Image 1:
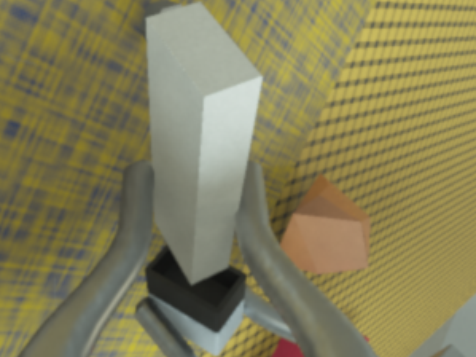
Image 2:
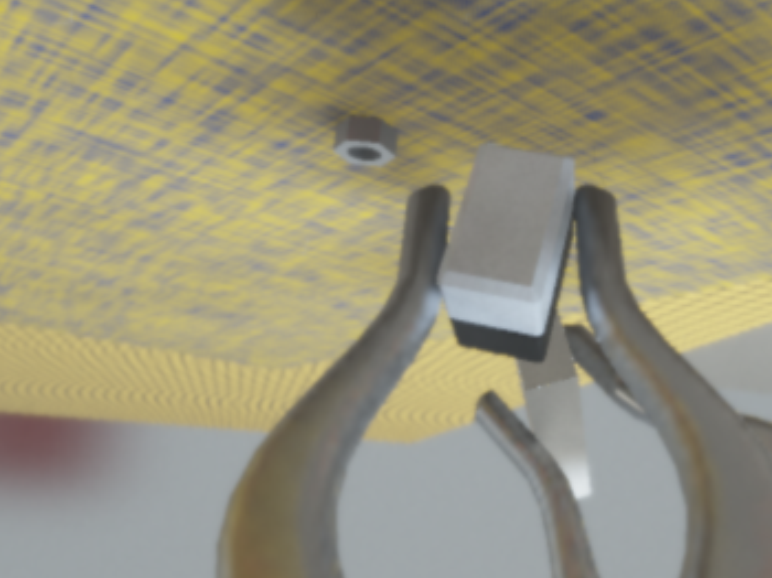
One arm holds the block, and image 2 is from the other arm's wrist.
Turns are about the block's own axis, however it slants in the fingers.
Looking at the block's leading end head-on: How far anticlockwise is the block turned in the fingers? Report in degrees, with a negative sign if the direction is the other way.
-27
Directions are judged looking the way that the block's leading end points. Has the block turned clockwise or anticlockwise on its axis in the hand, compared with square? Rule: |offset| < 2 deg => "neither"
Anticlockwise
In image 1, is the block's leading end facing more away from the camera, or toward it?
Away
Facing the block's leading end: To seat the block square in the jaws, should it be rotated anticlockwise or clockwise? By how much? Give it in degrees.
Anticlockwise, 27 deg
